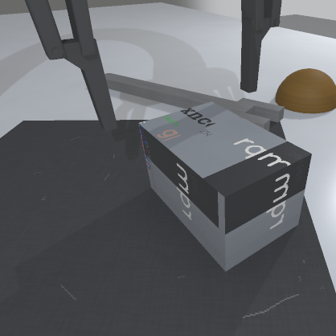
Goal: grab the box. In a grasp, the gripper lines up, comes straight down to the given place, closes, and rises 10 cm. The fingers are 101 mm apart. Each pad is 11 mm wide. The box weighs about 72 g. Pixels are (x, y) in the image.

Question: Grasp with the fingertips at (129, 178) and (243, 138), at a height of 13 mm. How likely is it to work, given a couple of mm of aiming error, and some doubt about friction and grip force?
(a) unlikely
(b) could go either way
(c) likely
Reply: b
